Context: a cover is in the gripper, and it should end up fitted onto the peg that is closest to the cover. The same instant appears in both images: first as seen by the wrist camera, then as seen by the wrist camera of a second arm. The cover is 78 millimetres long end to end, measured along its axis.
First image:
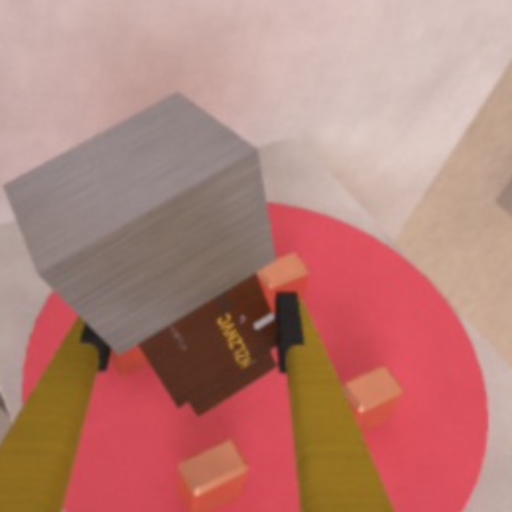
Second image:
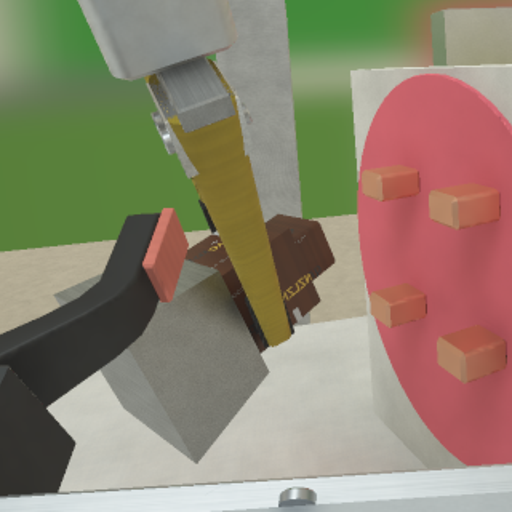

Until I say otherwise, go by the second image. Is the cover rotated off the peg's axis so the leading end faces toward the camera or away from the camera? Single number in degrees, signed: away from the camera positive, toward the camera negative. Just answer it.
11
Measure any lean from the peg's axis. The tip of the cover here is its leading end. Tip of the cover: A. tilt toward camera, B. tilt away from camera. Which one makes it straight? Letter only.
A
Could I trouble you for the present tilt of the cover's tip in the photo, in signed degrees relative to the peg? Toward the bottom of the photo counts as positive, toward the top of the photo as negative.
-24°
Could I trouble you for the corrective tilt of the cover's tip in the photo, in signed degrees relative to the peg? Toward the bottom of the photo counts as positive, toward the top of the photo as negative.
+24°
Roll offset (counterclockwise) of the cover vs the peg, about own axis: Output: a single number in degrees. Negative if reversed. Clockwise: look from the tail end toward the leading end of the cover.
-2
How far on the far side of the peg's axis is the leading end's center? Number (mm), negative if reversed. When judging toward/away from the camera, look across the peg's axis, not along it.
0.0
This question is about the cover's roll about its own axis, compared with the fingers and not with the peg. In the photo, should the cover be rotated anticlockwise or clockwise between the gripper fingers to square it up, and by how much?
It should be rotated 26° clockwise between the fingers.
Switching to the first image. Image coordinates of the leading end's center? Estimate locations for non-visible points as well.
(225, 373)
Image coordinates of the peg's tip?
(213, 463)
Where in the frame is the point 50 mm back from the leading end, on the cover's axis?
(162, 254)
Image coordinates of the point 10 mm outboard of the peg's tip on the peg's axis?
(215, 451)
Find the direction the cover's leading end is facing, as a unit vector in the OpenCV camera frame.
[0.33, 0.76, 0.56]
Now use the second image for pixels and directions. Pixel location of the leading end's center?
(306, 237)
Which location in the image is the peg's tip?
(440, 210)
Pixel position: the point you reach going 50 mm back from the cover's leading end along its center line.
(198, 317)
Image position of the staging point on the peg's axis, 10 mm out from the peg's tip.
(421, 214)
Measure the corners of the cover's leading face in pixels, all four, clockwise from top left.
(277, 213), (319, 220), (337, 263), (294, 252)
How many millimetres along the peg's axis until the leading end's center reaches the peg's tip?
63.2 mm
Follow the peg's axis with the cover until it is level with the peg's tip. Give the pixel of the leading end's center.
(440, 210)
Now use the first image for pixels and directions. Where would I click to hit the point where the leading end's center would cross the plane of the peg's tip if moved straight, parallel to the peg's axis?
(213, 463)
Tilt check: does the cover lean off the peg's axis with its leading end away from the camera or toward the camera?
toward
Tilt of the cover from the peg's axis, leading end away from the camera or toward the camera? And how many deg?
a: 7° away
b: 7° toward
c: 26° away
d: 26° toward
b
